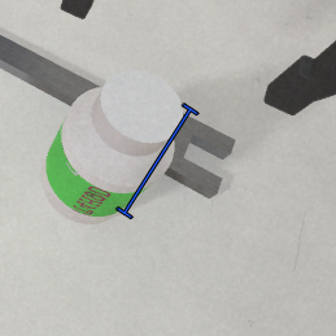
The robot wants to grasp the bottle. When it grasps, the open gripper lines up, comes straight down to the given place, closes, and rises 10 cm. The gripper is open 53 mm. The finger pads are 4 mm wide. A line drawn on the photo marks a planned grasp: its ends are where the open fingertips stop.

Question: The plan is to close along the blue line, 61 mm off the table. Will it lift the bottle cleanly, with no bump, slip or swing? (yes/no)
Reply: no
